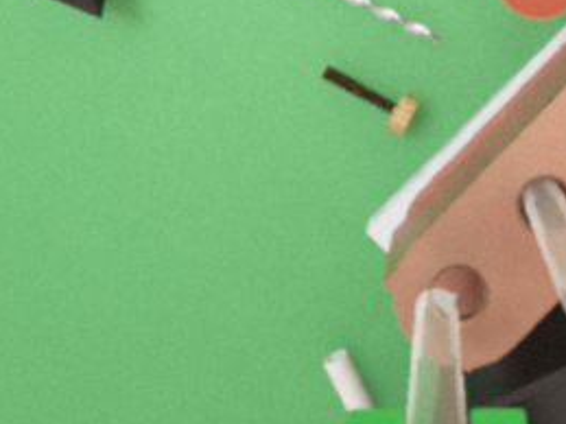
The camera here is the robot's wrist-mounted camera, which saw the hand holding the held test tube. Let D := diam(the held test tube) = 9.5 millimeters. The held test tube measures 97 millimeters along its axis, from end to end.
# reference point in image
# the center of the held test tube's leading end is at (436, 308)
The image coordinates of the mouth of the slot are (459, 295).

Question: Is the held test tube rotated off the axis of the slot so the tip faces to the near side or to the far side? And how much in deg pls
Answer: 4° to the far side
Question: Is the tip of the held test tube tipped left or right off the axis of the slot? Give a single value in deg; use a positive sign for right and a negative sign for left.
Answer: 0
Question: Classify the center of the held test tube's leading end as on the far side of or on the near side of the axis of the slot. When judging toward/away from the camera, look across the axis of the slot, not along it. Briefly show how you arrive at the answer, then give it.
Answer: Tip at (436, 308), slot at (459, 295)
Gap along the axis ≈ 1.5 mm
Pushed straight in, it lands at (436, 305)
Its miss has a component of 9.3 px to the far side
Scale that way ≈ 4.46 px/mm
Offset = 9.3 / 4.46 = 2.1 mm
So: Far side
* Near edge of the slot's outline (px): (458, 268)
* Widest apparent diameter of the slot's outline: 54 px
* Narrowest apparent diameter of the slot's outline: 52 px
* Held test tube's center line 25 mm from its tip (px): (436, 350)
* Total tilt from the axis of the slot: 4°
